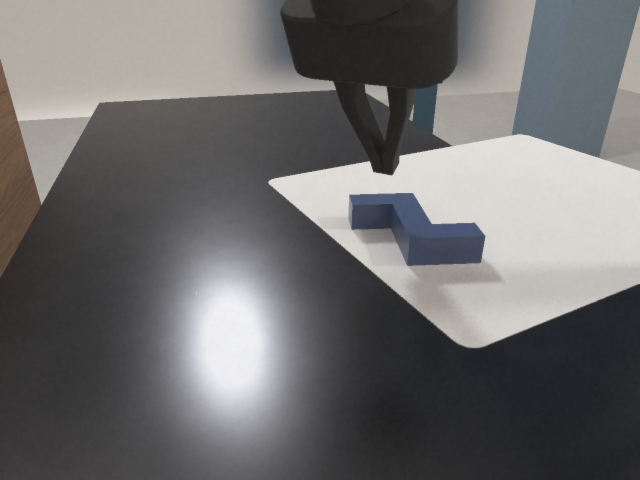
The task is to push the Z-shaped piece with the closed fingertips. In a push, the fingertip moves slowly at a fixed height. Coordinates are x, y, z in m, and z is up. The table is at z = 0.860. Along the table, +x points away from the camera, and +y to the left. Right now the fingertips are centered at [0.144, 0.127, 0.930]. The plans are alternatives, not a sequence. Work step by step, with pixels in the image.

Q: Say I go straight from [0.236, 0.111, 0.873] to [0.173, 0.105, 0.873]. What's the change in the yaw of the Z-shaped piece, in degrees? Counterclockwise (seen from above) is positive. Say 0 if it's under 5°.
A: Center of mass: [410, 226]
Path: [387, 188] to [401, 212]
The line of the push goes through the center of mass.
That leaves almost no lever to turn it.
Answer: 0

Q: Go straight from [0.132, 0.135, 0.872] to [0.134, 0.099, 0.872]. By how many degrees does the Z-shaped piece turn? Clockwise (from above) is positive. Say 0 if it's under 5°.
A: Center of mass: [410, 226]
Path: [376, 231] to [414, 230]
Looking along the push, its line passes 0.006 m right of the center of mass.
Pushing on the right turns it counterclockwise.
Answer: -13

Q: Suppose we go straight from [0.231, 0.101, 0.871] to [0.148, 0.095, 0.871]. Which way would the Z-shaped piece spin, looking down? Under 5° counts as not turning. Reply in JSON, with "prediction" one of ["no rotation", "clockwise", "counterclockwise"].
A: Center of mass: [410, 226]
Path: [397, 191] to [415, 224]
Looking along the push, its line passes 0.007 m left of the center of mass.
Pushing on the left turns it clockwise.
Answer: {"prediction": "clockwise"}

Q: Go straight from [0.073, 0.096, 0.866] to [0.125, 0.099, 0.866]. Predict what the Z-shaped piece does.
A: Center of mass: [410, 226]
Path: [430, 270] to [415, 240]
Looking along the push, its line passes 0.001 m right of the center of mass.
That leaves almost no lever to turn it.
Answer: It slides along with almost no turn.

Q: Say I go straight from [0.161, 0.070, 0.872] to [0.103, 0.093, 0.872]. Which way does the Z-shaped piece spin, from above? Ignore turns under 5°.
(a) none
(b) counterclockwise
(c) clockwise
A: Center of mass: [410, 226]
Path: [439, 217] to [426, 246]
Looking along the push, its line passes 0.022 m left of the center of mass.
Pushing on the left turns it clockwise.
Answer: c

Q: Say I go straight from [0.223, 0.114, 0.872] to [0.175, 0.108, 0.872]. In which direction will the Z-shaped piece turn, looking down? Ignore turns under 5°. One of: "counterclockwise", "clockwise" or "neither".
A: Center of mass: [410, 226]
Path: [387, 193] to [398, 212]
Looking along the push, its line passes 0.001 m right of the center of mass.
That leaves almost no lever to turn it.
Answer: neither

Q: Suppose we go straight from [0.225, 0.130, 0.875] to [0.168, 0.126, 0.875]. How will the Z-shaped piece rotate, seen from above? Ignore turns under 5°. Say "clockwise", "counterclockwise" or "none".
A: Center of mass: [410, 226]
Path: [371, 190] to [381, 212]
Looking along the push, its line passes 0.022 m right of the center of mass.
Pushing on the right turns it counterclockwise.
Answer: counterclockwise

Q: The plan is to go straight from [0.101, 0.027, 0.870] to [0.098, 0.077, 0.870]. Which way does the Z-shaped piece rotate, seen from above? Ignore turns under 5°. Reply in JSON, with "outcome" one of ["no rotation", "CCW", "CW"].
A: Center of mass: [410, 226]
Path: [503, 249] to [446, 251]
Looking along the push, its line passes 0.044 m left of the center of mass.
Pushing on the left turns it clockwise.
Answer: {"outcome": "CW"}
